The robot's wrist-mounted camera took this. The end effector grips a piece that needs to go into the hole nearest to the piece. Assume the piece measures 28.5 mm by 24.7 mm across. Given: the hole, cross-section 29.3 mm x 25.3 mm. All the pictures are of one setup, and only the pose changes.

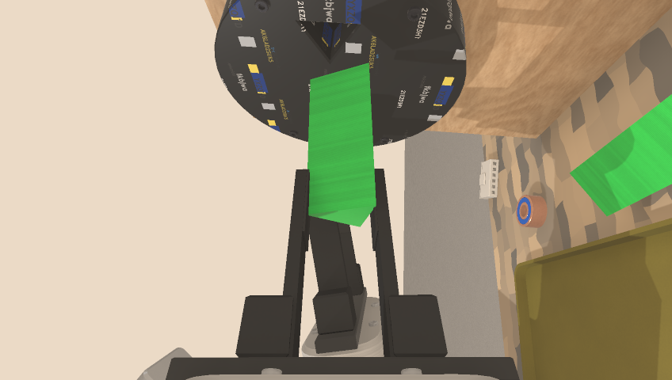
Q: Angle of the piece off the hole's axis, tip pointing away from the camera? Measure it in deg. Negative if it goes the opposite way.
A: 1
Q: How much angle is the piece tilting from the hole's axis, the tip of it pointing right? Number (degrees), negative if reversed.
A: -6

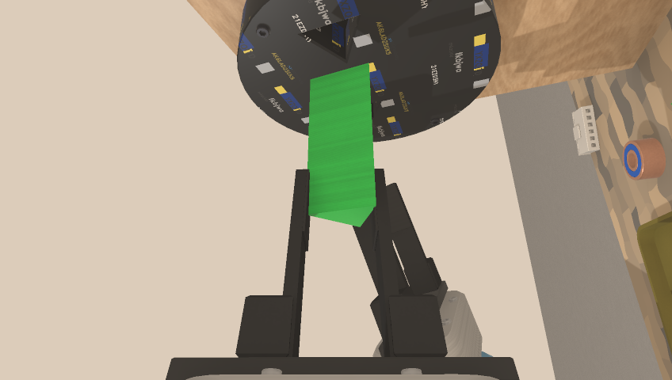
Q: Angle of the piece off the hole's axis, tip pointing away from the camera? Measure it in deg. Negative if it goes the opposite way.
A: 2
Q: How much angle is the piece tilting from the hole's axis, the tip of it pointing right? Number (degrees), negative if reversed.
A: 0

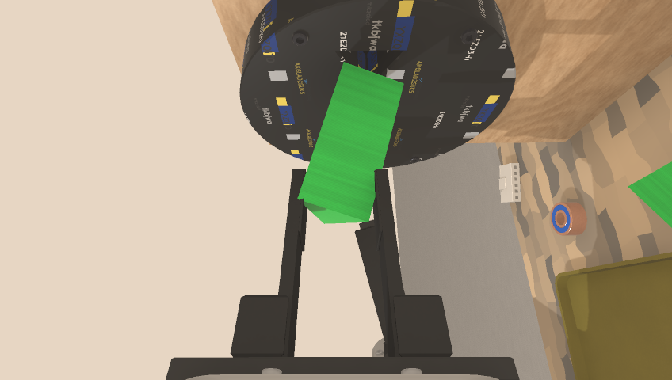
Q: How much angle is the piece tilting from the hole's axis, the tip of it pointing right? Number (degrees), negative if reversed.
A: 16

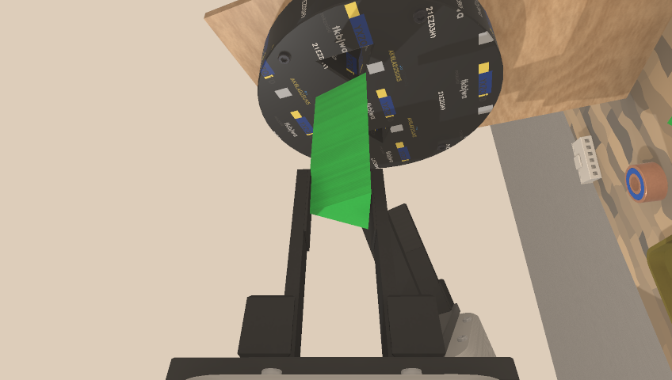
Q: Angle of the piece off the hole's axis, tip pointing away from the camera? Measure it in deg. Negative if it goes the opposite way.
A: 6
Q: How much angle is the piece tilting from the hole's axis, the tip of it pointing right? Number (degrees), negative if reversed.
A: 0

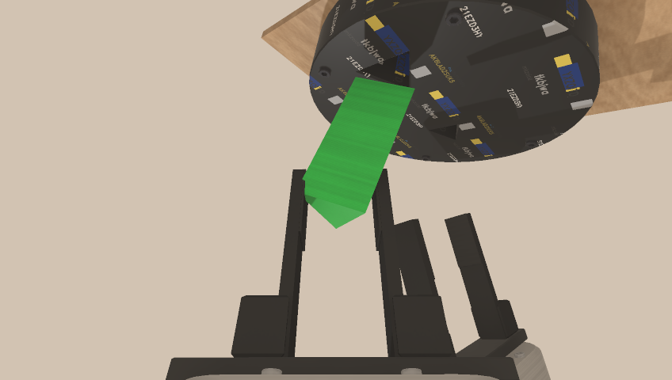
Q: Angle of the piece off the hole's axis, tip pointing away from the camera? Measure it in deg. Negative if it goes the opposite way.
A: 11
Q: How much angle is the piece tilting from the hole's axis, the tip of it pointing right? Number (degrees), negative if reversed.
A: 11

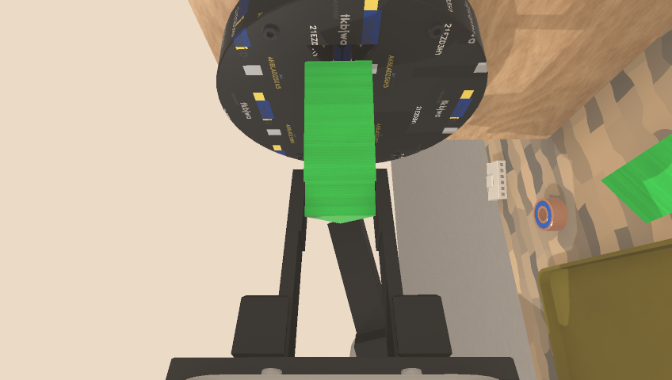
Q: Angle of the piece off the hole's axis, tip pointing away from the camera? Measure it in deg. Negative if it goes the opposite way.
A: -10
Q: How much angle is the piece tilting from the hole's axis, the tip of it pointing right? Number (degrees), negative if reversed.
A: 0
